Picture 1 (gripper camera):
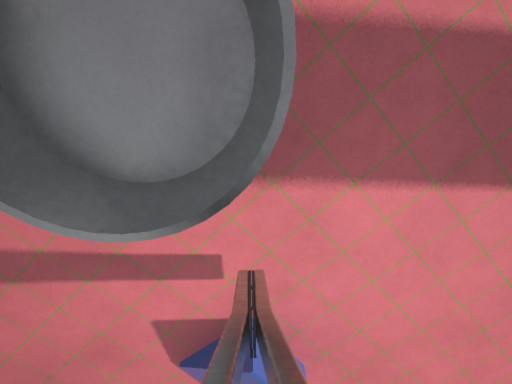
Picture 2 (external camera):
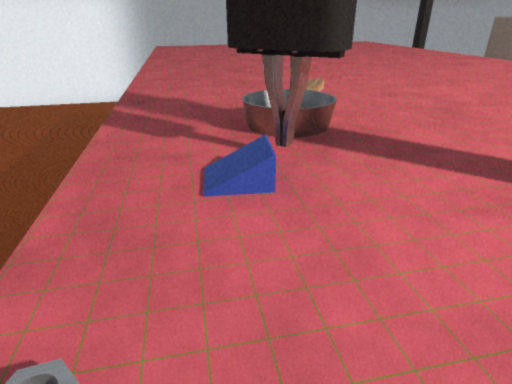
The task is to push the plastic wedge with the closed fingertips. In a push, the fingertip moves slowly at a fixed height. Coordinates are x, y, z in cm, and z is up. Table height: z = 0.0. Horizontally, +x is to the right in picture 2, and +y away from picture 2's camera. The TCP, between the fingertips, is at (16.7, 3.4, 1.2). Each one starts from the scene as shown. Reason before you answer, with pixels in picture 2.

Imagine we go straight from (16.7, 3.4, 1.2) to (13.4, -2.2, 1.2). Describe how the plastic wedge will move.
Center of mass: (246, 168)
Path: (284, 143) to (250, 165)
The line of the push goes through the center of mass.
That leaves almost no lever to turn it.
Answer: It slides along with almost no turn.

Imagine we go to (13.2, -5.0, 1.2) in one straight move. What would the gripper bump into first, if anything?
Path of the gripper's tip: (284, 143) to (247, 178)
Height above the table: 1.2 cm to 1.2 cm
After 3.0 cm, a finger hits the plastic wedge at (266, 134).
Answer: The plastic wedge

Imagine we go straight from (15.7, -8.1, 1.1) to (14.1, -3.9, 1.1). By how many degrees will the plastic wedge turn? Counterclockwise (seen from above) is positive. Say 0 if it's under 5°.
Center of mass: (246, 168)
Path: (281, 197) to (259, 173)
Looking along the push, its line passes 0.6 cm right of the center of mass.
Pushing on the right turns it counterclockwise.
Answer: 13

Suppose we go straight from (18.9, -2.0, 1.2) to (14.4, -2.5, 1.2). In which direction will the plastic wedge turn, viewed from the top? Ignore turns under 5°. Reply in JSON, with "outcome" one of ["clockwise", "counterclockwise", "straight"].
Center of mass: (246, 168)
Path: (313, 164) to (262, 166)
The line of the push goes through the center of mass.
That leaves almost no lever to turn it.
Answer: {"outcome": "straight"}

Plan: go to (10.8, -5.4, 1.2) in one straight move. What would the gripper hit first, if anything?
Path of the gripper's tip: (284, 143) to (218, 180)
Height above the table: 1.2 cm to 1.2 cm
After 3.0 cm, a finger hits the plastic wedge at (266, 148).
Answer: The plastic wedge

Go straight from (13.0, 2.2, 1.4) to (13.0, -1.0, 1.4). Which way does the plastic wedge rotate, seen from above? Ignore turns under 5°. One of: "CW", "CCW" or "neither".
Center of mass: (246, 168)
Path: (247, 146) to (246, 158)
The line of the push goes through the center of mass.
That leaves almost no lever to turn it.
Answer: neither

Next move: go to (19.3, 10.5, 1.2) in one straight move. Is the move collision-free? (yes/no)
Path of the gripper's tip: (284, 143) to (301, 124)
Height above the table: 1.2 cm to 1.2 cm
After 4.2 cm, a finger hits the pan at (291, 109).
Answer: no

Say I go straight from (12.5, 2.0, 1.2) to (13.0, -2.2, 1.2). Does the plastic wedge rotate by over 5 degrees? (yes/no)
Center of mass: (246, 168)
Path: (242, 149) to (246, 166)
The line of the push goes through the center of mass.
That leaves almost no lever to turn it.
Answer: no
